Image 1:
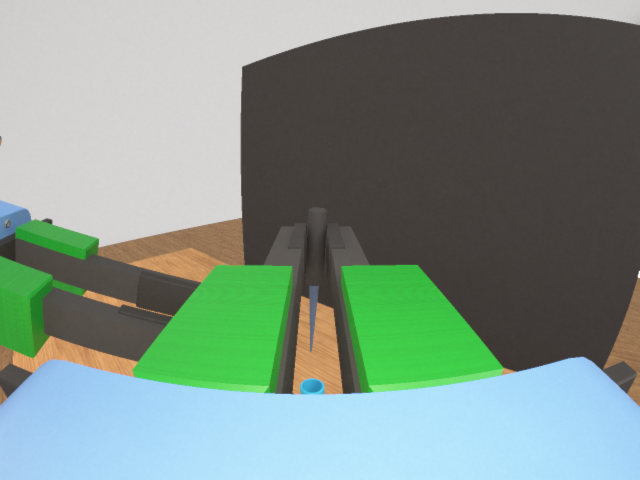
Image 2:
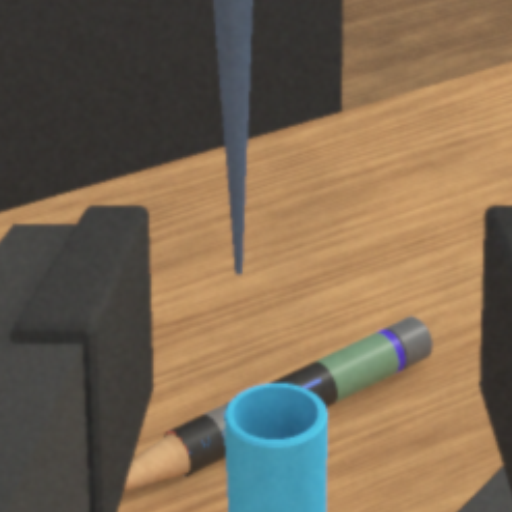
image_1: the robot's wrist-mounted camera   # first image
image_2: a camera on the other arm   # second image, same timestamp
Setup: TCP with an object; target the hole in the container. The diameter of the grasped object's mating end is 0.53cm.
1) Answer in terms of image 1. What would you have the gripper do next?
Swing the object's upper end 2° left, pivoting on its lower end. Move the object 0.47 cm toward the camera. Then slide it straight in.
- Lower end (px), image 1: [311, 351]
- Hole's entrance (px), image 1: [312, 385]
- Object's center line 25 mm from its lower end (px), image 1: [312, 314]
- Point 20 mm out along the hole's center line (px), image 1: [312, 361]
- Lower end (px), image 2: [238, 272]
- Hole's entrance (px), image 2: [275, 412]
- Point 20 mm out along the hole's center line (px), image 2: [273, 298]
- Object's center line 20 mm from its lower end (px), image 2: [236, 142]
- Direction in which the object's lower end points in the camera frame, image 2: [-0.01, 0.85, 0.53]
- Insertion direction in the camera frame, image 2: [-0.01, 0.83, 0.56]
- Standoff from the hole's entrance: 2.39 cm
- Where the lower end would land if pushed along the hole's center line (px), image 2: [243, 410]
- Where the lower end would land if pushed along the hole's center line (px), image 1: [311, 380]
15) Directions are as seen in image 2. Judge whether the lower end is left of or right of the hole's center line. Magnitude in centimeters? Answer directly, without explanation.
0.47 cm left
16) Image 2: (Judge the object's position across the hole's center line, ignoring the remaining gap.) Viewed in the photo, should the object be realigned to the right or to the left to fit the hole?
Right
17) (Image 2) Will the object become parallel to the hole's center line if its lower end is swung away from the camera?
Yes
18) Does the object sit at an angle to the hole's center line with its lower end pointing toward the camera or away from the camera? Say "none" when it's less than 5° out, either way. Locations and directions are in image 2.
none
